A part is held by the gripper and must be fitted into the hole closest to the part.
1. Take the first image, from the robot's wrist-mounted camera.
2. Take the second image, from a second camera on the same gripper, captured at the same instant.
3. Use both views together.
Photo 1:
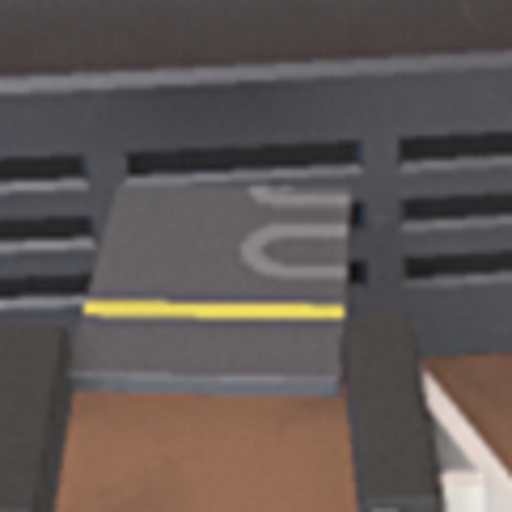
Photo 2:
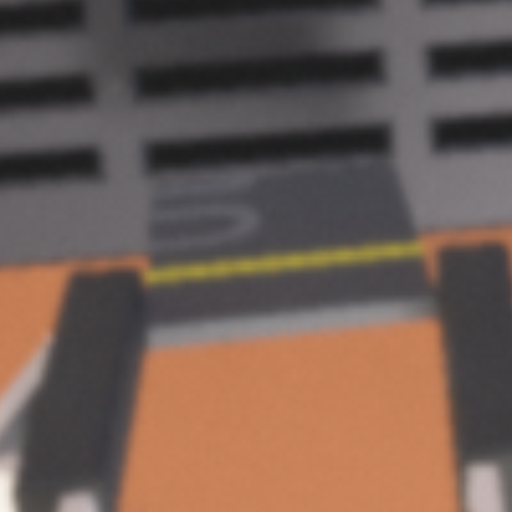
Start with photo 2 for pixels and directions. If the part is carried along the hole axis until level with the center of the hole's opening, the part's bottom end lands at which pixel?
[276, 156]

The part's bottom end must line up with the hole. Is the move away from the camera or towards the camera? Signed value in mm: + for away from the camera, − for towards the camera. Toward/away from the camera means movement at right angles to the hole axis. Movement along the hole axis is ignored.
-0.7

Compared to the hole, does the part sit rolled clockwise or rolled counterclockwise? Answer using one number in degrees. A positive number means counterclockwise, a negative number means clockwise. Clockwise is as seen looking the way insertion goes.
-1

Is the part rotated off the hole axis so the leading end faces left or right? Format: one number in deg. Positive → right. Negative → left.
-5

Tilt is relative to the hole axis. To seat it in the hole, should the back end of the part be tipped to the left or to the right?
left

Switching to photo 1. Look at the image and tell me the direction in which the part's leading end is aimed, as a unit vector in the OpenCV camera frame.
[0.04, -0.44, 0.90]

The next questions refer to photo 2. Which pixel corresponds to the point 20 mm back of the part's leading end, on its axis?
[285, 263]

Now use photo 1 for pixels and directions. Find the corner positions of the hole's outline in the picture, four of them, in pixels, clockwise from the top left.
[125, 157], [358, 144], [358, 168], [127, 180]

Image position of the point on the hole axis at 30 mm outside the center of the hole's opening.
[245, 335]

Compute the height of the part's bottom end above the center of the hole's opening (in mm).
7.1

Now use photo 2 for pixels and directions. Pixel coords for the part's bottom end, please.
[273, 181]

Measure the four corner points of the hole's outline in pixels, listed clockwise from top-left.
[144, 145], [387, 125], [389, 153], [147, 173]

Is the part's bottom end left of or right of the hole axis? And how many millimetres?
1.1 mm right

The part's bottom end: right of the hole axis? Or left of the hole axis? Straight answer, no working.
right

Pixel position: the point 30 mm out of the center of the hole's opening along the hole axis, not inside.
[251, 267]

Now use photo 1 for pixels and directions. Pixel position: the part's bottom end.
[233, 193]

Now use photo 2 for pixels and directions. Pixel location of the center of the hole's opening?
[267, 149]

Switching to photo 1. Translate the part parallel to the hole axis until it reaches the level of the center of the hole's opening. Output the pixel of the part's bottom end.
[233, 156]

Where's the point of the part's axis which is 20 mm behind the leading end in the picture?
[215, 306]

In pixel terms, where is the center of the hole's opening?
[242, 163]

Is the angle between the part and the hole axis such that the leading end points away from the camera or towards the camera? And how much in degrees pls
1° away

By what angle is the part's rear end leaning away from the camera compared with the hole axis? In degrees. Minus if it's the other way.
-1
